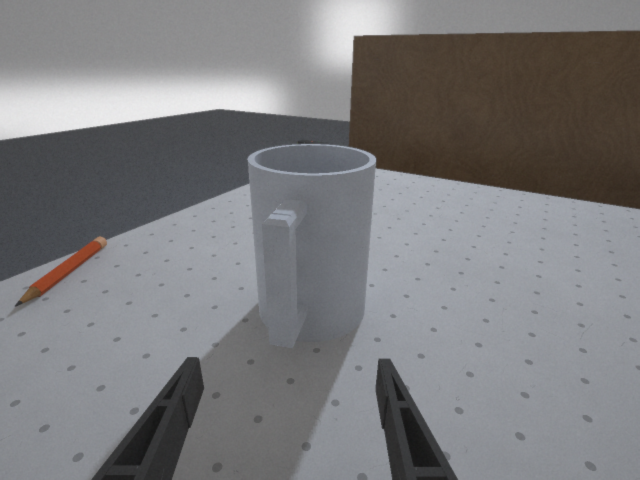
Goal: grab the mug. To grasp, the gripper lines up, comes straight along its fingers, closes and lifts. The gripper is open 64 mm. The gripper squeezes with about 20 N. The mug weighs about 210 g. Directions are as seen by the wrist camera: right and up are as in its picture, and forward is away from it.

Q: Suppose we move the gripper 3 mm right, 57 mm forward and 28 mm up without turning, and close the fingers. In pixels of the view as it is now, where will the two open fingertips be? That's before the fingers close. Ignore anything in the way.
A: (242, 279) and (366, 280)

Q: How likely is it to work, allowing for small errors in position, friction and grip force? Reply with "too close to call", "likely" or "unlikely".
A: likely
